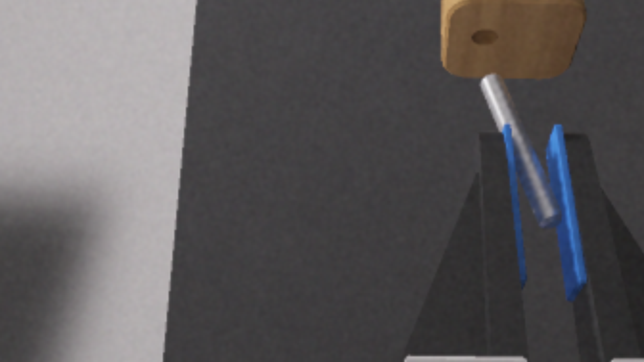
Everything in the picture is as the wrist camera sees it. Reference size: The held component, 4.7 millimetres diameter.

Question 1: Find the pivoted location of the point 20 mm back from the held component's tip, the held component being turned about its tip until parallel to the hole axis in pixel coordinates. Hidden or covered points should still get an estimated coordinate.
[498, 170]
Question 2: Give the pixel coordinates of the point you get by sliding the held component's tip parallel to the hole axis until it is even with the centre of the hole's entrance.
[486, 36]
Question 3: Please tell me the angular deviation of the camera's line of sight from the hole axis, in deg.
53
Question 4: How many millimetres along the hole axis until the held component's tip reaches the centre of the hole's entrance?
10.7 mm
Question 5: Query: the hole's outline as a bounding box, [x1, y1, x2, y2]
[471, 29, 498, 45]
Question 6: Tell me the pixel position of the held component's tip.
[489, 78]
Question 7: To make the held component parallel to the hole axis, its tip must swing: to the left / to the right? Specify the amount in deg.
16° right
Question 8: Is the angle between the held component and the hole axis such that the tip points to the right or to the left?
Left
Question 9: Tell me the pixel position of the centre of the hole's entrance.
[484, 37]
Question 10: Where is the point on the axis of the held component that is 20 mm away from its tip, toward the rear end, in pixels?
[528, 167]
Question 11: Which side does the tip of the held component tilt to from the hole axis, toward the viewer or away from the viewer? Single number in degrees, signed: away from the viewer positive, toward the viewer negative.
-3
